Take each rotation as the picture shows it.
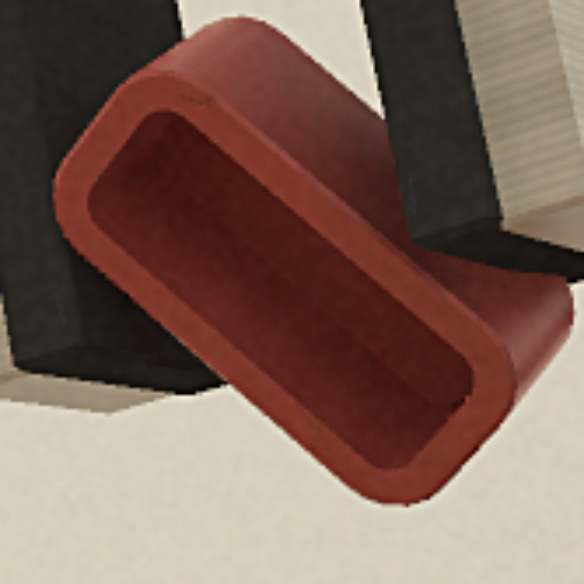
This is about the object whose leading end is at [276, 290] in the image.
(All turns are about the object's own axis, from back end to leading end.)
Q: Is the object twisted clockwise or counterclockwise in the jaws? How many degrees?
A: 29 deg counterclockwise
